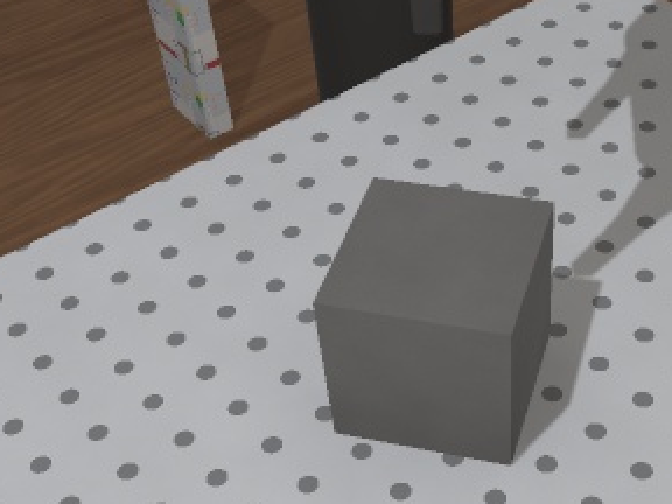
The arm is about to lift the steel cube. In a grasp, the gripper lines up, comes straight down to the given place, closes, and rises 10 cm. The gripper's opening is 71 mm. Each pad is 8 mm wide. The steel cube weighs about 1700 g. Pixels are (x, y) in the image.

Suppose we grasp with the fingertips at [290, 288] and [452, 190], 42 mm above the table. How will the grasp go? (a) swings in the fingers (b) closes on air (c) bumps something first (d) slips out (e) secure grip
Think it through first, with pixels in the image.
Way in: clear.
The fingers overlap it by 19 mm from their tips.
They meet a corner or a slope.
That's too steep for friction to hold.
Answer: d
